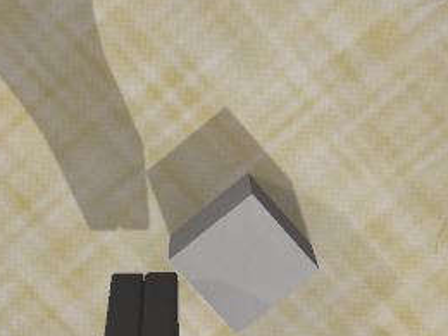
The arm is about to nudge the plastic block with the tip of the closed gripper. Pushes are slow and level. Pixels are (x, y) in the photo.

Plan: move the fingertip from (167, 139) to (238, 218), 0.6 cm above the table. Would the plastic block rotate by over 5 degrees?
Yes.
